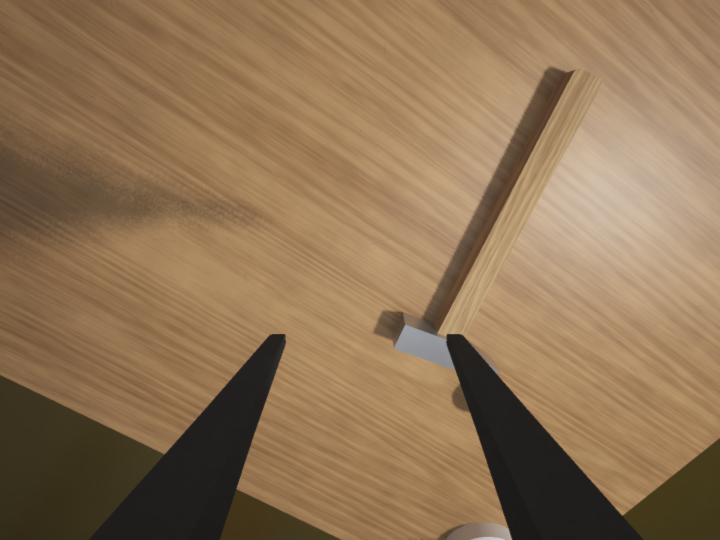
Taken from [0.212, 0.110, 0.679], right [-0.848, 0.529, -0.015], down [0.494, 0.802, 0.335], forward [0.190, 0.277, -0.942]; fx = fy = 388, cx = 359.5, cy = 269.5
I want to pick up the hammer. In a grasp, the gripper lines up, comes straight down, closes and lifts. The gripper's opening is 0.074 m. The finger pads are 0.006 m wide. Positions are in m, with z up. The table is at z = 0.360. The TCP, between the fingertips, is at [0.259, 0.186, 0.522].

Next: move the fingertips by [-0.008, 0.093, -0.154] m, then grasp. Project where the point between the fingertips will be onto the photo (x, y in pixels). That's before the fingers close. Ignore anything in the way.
[428, 326]

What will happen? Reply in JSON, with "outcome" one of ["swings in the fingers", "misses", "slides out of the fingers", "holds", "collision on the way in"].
{"outcome": "holds"}

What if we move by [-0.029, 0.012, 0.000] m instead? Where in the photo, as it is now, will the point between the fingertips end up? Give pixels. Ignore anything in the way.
[434, 329]
